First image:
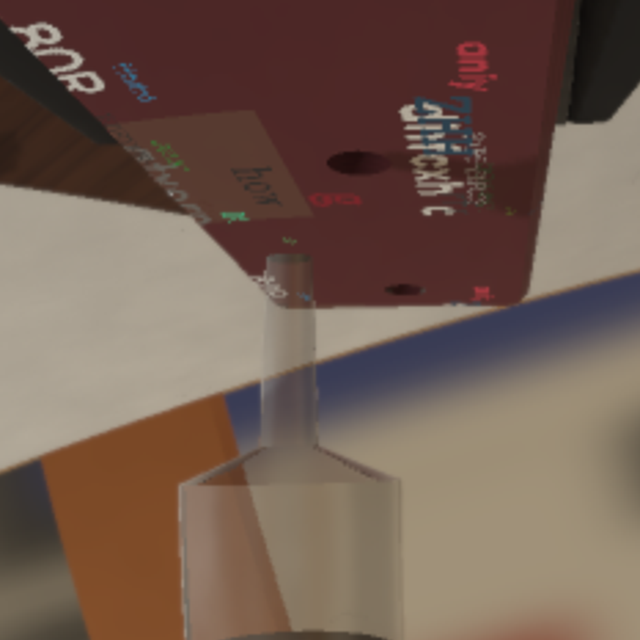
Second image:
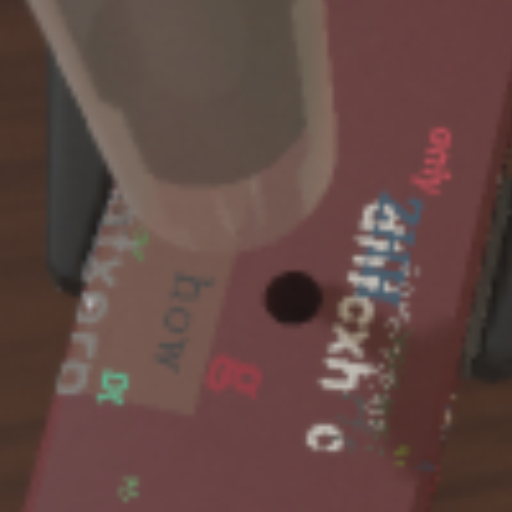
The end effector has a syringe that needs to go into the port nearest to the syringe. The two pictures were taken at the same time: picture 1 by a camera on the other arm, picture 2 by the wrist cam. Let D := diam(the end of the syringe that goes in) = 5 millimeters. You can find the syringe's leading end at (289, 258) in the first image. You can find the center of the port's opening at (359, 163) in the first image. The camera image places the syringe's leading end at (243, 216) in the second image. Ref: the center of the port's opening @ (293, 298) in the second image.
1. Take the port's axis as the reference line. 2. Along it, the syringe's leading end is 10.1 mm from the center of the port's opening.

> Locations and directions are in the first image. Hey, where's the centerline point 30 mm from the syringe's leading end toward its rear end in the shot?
(294, 610)

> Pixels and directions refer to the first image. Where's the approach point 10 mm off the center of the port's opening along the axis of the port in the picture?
(355, 266)

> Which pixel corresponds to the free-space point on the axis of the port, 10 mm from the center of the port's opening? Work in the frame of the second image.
(287, 263)

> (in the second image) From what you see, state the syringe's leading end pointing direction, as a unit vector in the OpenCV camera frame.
[-0.01, 0.11, 0.99]

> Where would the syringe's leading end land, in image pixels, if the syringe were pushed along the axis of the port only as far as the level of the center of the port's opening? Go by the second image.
(251, 254)

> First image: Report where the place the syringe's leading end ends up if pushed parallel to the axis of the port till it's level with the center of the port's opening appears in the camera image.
(295, 150)

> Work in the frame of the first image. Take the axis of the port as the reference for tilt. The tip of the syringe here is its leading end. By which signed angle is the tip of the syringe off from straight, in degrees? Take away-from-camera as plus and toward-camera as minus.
-4°

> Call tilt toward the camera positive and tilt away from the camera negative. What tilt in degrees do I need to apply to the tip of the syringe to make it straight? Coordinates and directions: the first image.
-4°

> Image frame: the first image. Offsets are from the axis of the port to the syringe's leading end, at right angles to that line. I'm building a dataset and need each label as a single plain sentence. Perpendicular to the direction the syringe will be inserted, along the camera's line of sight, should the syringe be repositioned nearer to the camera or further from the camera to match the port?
It should be repositioned further from the camera.

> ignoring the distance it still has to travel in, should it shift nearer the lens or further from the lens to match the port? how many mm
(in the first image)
further from the lens, 2.6 mm

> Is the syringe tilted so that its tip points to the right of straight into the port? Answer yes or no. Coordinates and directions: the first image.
no

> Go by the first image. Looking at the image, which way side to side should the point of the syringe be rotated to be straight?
Right

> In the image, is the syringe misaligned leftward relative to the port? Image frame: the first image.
Yes

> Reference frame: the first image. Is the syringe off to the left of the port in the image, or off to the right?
It's off to the left.
